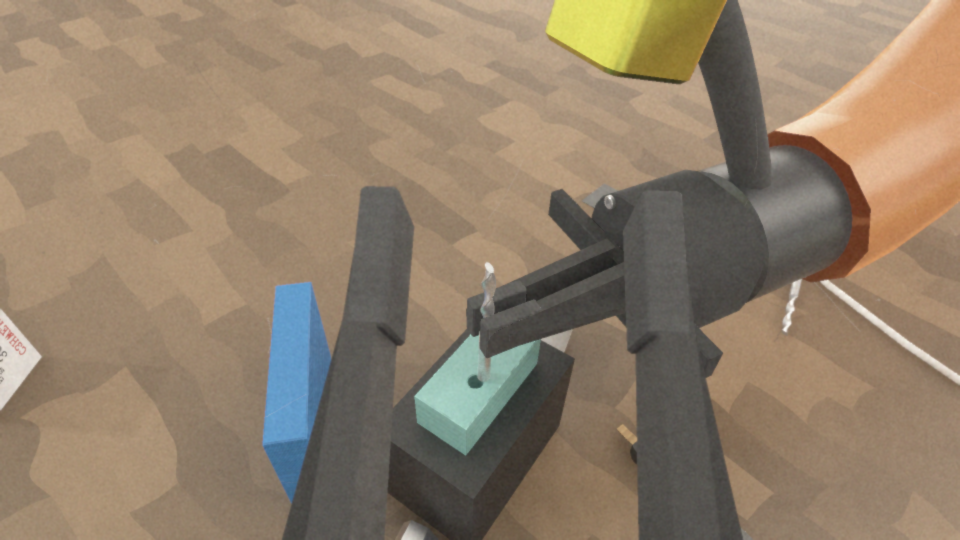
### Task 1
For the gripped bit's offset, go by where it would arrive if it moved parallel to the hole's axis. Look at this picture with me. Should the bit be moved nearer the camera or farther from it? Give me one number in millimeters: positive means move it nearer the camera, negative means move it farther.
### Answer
+1.8 mm

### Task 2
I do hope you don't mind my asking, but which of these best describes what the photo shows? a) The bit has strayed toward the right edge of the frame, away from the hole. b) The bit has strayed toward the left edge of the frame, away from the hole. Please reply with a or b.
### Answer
a
